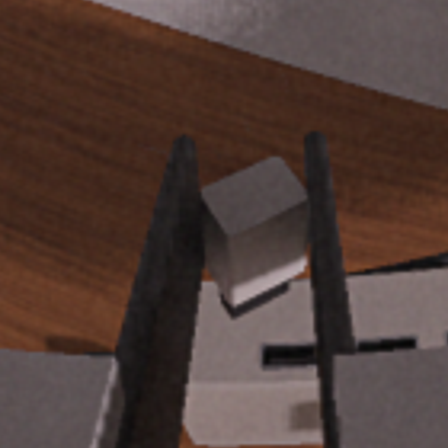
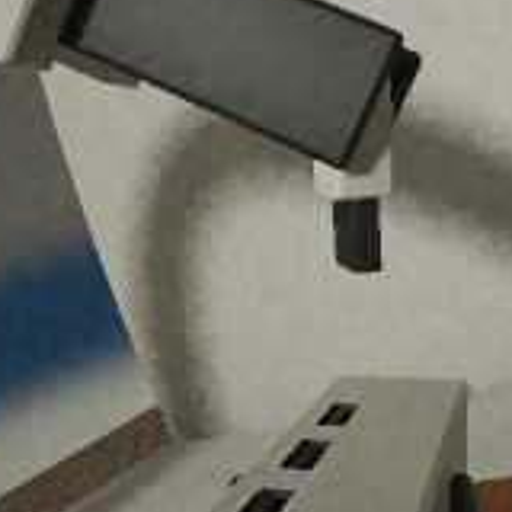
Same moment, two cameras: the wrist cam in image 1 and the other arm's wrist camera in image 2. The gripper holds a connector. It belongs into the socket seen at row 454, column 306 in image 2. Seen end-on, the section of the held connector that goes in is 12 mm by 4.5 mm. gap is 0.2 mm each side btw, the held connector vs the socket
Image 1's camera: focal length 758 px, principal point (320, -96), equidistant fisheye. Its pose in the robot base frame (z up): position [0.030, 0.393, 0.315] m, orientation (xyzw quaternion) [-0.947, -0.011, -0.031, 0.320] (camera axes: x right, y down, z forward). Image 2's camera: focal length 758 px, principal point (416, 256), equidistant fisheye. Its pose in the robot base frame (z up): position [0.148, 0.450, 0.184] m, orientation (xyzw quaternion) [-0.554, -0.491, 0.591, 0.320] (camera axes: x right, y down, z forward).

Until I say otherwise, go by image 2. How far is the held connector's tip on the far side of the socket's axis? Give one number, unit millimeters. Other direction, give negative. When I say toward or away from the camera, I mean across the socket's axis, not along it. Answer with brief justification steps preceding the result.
Image 2: tip at (358, 267), socket at (306, 454)
Image 1: tip at (254, 296), socket at (386, 349)
Let g be the gap along the axis, d the offset away from image 2's camera, and s the offset to the right in image 2
s ≈ 8.7 mm
In image 2 it looks 30.4 mm out along the axis: 0.94 g + 0.35 d - 0.01 s = 30.4
In image 1 it looks -24.9 mm across the axis (right is positive): -0.87 d - 0.49 s = -24.9
Solving: g = 23.6 mm, d = 23.7 mm
So: 23.7
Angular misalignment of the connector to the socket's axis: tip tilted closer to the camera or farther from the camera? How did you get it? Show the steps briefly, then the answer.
If it were straight, the connector would be seen about 83° from end-on
It's seen about 80° from end-on
Its back end leans 83 - 80 = 3° closer to the camera, so its tip points farther from the camera
So: Farther
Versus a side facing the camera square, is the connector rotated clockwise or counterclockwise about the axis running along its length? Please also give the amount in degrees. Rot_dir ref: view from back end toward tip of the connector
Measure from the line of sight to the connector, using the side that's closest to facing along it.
17° counterclockwise
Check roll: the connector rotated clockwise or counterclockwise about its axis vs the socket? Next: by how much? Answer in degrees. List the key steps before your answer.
Across its tip, its midline runs from (345, 269) to (370, 266)
Matched to the socket, that would run from (345, 267) to (371, 267)
So it's rolled about 30° counterclockwise
So: 30° counterclockwise
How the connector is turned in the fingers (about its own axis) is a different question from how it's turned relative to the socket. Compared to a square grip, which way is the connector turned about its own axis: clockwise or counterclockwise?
Counterclockwise
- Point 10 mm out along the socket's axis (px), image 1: (389, 330)
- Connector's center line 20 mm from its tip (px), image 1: (254, 245)
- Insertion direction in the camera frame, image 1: [0.01, 0.83, 0.55]
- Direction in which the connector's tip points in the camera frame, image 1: [-0.06, 0.82, 0.57]
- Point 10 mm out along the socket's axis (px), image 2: (303, 386)
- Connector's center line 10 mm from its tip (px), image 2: (354, 208)
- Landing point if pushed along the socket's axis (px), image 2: (360, 404)
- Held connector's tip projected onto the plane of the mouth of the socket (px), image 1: (263, 346)
